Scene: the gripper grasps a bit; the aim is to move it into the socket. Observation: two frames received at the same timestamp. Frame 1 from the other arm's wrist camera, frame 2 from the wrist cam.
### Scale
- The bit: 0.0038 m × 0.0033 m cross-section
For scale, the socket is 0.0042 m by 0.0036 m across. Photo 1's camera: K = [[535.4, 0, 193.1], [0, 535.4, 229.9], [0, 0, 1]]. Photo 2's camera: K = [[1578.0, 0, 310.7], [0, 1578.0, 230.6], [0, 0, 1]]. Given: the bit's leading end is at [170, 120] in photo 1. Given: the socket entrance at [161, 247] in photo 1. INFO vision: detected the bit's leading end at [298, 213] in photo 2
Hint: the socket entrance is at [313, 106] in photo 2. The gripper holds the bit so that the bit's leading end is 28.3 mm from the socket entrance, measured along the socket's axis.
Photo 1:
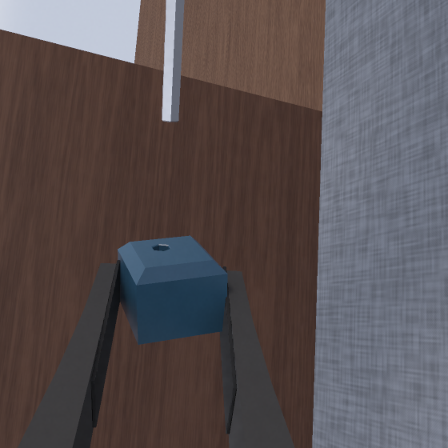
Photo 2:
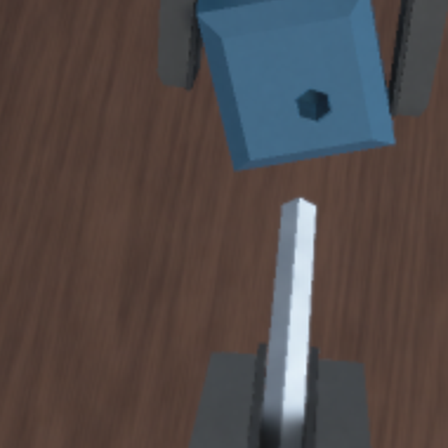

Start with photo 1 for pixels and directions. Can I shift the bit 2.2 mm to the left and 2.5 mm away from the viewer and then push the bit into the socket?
No. Swing the bit's rear end 3° to the left, pivoting on its leading end. Roll it 12° anticlockwise, as seen from its rear end. Then make that move, and slide it straight in.
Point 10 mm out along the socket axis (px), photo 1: [160, 204]
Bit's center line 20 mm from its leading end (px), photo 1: [174, 14]
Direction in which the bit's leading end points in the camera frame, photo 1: [-0.06, 0.94, 0.34]
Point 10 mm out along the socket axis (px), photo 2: [314, 147]
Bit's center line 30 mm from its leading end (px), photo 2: [285, 393]
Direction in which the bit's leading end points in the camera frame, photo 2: [0.03, -0.51, 0.86]
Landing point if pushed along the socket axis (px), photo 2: [295, 85]
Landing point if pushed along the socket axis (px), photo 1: [171, 251]
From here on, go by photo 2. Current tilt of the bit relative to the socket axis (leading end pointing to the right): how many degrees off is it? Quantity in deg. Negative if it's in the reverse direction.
3
